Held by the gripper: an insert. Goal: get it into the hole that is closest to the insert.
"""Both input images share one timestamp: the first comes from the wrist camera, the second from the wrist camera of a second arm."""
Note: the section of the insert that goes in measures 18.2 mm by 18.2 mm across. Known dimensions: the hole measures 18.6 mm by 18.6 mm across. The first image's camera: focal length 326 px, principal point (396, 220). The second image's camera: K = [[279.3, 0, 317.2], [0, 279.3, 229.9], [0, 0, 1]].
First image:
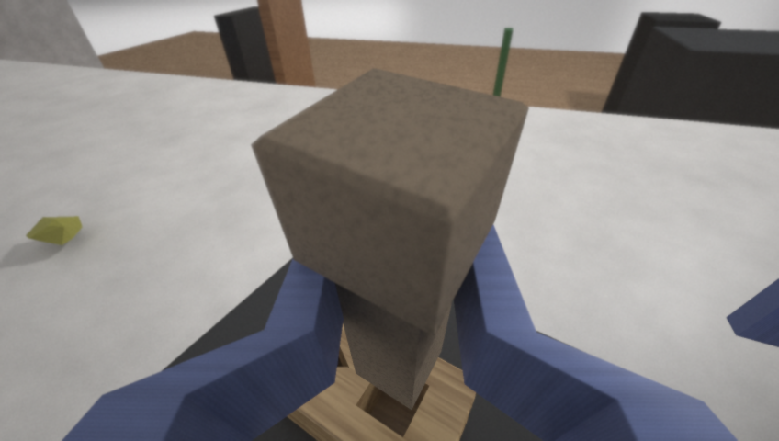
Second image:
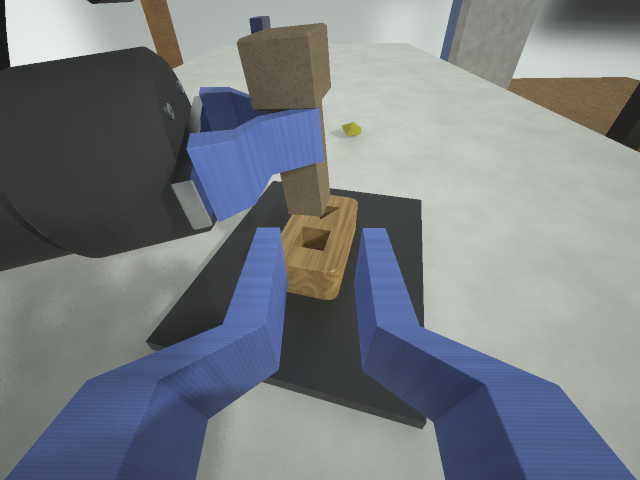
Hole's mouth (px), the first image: (393, 395)
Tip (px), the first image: (399, 362)
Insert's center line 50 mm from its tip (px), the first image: (399, 254)
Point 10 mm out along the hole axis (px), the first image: (392, 382)
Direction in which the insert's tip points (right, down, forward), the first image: [0.01, 0.70, 0.71]
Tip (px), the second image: (310, 204)
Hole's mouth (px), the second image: (312, 238)
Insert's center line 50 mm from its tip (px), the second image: (295, 108)
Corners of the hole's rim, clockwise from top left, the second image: (302, 226), (330, 230), (323, 250), (292, 245)
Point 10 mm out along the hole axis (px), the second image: (312, 224)
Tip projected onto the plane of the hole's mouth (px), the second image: (311, 240)
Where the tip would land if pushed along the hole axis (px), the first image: (399, 398)
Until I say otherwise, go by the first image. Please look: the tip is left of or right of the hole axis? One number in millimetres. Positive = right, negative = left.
2.1
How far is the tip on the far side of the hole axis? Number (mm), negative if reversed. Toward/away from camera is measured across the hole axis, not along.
-1.3
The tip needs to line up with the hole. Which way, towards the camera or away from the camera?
Away
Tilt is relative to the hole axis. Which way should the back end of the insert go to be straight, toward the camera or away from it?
Away from the camera, by 5.6°.
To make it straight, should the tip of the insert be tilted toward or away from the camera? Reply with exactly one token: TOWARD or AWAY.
TOWARD
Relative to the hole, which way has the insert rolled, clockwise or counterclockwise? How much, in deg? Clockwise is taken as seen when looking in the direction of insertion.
Counterclockwise, 0.3°
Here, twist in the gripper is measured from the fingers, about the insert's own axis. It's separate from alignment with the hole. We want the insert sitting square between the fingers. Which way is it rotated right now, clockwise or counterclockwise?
Right now it's rotated clockwise, by 30.2°.
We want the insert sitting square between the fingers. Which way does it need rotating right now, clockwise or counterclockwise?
It needs rotating counterclockwise, by 30.2°.
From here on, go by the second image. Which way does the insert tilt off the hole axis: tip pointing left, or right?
Right
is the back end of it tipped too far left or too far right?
left
